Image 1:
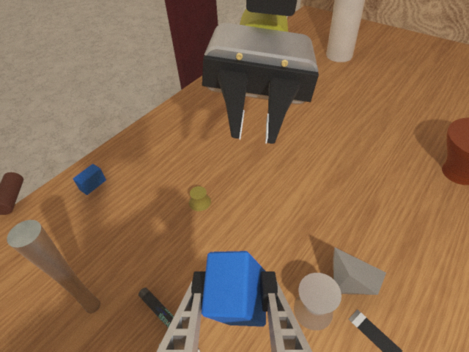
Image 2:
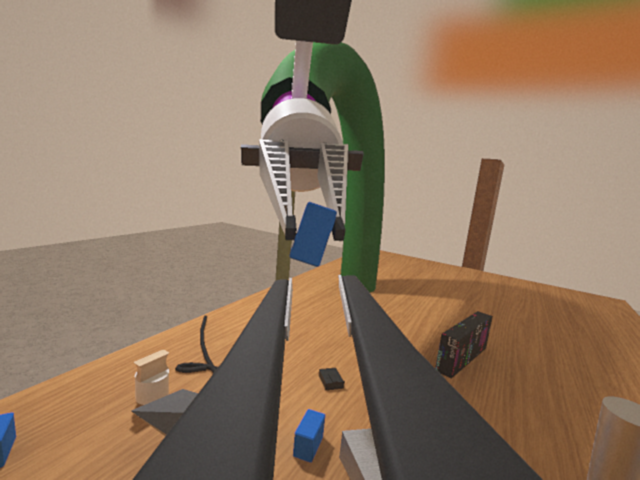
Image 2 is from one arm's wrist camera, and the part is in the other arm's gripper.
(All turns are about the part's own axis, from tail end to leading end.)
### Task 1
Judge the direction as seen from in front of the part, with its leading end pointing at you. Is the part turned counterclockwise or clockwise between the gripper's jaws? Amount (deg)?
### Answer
18° clockwise
